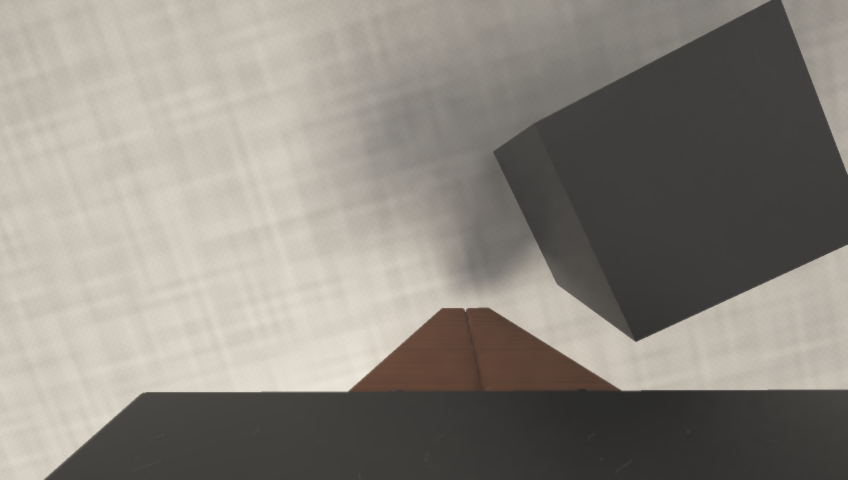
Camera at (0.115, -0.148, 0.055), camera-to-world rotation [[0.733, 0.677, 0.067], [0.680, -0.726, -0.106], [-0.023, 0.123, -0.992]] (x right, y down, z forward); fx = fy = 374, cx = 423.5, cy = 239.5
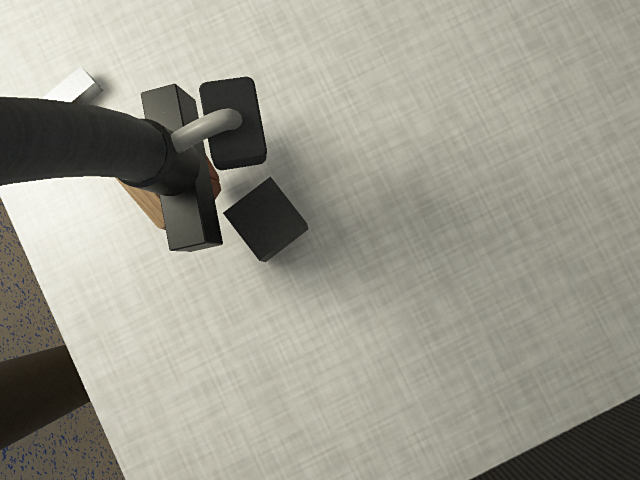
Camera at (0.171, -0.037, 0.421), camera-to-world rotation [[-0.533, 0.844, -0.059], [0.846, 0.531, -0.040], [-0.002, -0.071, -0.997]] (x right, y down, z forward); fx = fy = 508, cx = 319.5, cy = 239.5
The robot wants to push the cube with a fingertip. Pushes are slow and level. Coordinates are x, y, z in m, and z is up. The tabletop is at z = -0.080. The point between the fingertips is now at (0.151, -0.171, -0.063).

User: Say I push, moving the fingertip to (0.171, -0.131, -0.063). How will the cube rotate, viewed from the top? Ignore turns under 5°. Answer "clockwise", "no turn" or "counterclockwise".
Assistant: counterclockwise

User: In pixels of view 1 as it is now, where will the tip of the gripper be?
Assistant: (598, 277)

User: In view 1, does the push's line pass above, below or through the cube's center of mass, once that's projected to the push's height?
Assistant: Below it

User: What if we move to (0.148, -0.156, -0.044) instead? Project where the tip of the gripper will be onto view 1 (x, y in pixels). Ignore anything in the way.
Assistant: (501, 299)

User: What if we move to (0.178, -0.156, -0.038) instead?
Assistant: (586, 384)
